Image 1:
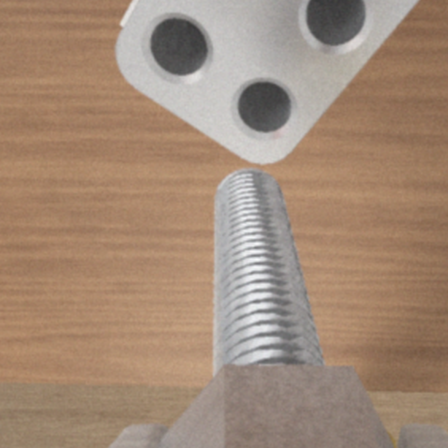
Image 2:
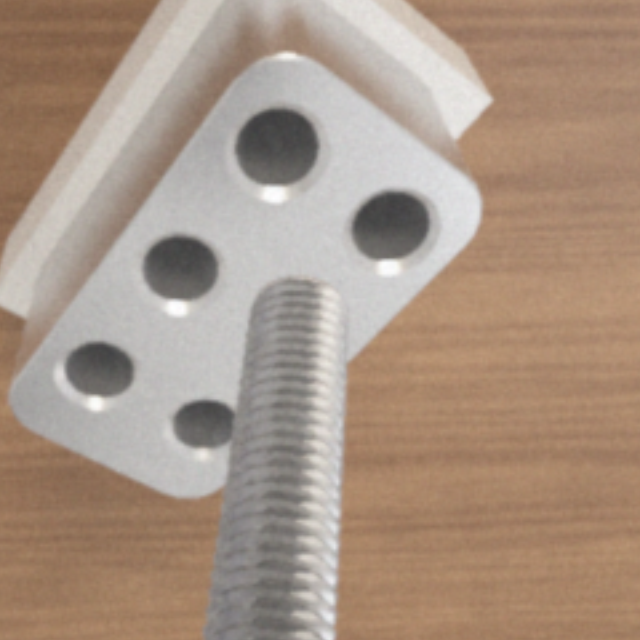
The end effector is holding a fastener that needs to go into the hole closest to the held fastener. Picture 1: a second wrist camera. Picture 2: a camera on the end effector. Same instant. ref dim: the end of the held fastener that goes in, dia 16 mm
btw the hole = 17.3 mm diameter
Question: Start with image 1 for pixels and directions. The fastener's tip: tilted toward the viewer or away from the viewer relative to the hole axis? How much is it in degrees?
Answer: away, 8 degrees

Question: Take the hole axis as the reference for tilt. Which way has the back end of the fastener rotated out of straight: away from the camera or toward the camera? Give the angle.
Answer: Toward the camera, 8°

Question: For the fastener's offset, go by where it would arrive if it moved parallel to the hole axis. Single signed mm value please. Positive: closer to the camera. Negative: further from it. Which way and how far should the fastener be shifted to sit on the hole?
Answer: -1.1

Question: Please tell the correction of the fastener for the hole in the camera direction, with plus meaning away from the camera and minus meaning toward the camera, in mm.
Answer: +1.1 mm

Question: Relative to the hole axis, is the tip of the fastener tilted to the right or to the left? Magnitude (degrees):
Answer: left, 7 degrees

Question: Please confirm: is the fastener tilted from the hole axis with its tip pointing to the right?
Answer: no

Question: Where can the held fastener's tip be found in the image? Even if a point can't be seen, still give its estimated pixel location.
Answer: (249, 198)

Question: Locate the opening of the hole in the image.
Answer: (264, 110)

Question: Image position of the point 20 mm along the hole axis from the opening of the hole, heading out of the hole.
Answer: (259, 138)

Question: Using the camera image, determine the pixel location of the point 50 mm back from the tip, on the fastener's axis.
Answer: (265, 334)

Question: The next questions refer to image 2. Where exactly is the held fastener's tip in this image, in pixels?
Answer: (299, 311)

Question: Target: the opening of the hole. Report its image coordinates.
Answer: (277, 153)

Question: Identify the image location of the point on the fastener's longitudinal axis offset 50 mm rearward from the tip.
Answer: (274, 579)

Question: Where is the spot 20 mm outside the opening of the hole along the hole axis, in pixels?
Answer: (284, 201)

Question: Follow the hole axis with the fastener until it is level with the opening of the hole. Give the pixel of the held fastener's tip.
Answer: (277, 158)

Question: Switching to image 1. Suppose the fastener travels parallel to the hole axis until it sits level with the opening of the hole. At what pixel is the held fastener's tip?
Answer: (264, 106)
